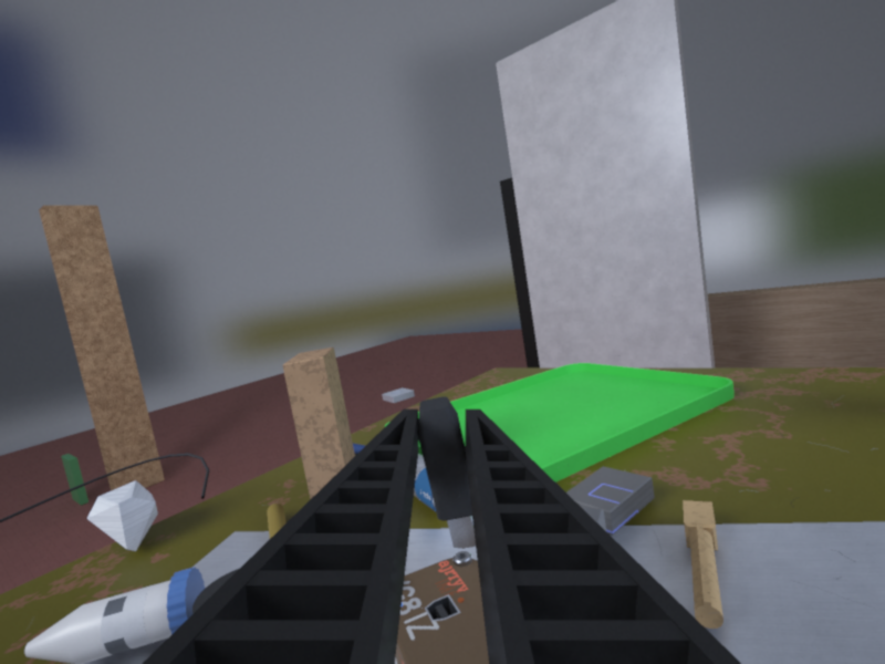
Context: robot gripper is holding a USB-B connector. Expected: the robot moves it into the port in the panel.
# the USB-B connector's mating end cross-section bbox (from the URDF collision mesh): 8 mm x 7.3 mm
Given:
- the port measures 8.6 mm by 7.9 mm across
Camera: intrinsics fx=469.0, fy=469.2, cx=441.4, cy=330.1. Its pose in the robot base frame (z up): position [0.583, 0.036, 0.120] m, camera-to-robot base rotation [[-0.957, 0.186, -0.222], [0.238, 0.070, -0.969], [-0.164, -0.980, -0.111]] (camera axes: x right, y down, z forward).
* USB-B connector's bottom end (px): [464, 539]
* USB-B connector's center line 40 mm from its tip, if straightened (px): [443, 416]

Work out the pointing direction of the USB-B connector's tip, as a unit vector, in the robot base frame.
[-0.07, -0.12, -0.99]

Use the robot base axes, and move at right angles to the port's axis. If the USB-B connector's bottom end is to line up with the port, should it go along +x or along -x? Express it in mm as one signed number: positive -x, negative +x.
-10.8
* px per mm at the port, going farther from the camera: 2.2

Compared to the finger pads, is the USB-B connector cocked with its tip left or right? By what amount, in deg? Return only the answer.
right, 12°
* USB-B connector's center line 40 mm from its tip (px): [438, 424]

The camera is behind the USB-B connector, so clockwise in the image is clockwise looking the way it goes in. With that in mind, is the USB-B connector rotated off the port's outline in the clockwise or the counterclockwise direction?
It's rotated off in the clockwise direction.

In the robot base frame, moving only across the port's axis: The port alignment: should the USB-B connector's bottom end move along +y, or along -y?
-y
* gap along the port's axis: 20.9 mm

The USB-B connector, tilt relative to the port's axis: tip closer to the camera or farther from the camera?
farther

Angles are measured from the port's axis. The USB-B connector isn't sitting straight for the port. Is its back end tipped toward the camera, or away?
Toward
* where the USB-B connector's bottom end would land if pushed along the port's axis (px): [475, 601]
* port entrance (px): [441, 609]
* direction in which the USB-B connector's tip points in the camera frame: [0.21, 0.95, 0.24]

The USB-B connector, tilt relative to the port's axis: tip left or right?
right

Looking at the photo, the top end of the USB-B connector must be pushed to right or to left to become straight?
right

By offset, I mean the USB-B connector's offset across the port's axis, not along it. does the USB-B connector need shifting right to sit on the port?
no

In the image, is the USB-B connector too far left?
No

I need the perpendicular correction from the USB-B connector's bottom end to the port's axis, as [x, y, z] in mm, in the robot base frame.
[10.8, -1.5, 0.0]
